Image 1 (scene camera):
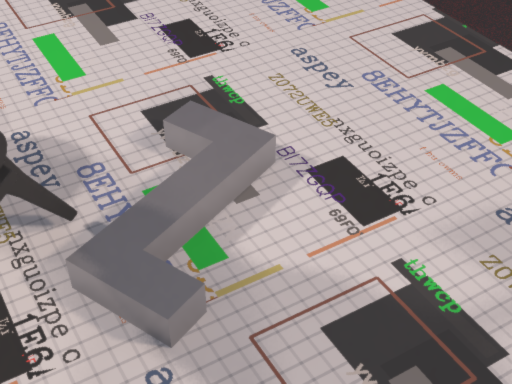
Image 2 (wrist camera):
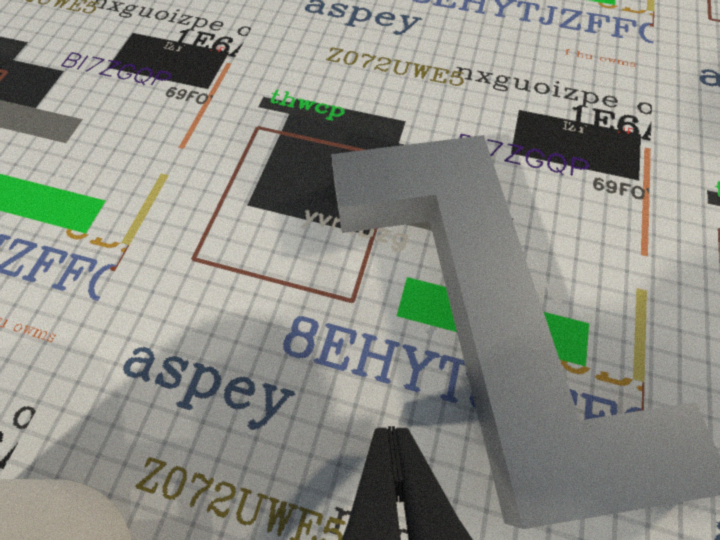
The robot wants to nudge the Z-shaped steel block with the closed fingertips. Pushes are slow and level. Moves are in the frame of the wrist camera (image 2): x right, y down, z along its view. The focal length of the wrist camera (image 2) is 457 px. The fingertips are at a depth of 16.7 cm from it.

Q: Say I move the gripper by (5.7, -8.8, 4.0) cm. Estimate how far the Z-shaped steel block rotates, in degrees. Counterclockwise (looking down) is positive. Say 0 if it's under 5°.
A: -13

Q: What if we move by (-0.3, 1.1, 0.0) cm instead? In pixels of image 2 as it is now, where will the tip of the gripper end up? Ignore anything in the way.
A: (383, 464)
